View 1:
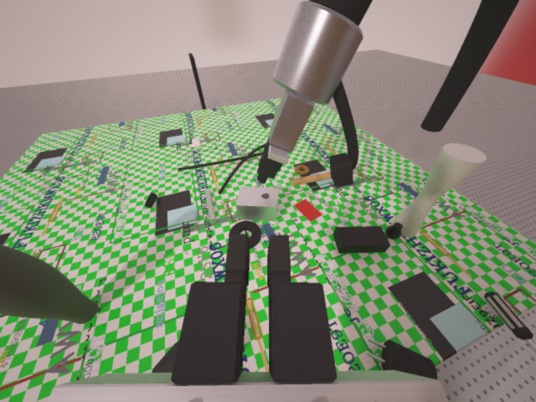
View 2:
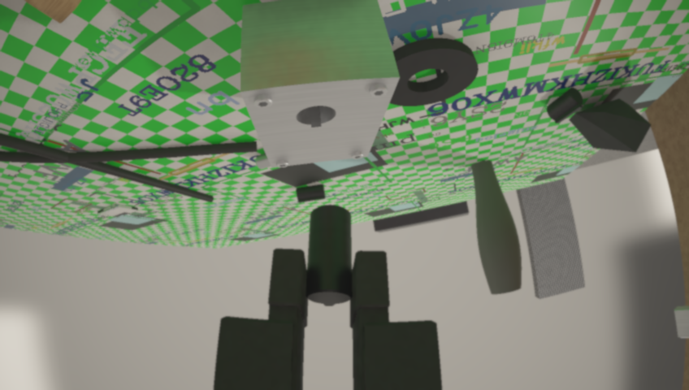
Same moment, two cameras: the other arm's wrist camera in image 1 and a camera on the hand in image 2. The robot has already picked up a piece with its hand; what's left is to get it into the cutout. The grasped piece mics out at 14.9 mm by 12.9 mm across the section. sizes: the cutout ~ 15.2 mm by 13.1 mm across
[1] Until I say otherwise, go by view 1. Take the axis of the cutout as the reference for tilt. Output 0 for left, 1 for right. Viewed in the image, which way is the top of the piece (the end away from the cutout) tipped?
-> 1

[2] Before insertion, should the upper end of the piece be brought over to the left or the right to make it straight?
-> left

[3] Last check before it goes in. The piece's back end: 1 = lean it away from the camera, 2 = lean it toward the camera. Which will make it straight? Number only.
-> 2

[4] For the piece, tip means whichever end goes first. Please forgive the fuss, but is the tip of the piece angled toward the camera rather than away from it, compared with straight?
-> Yes

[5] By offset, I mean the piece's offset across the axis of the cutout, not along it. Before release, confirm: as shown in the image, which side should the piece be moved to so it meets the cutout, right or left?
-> Right
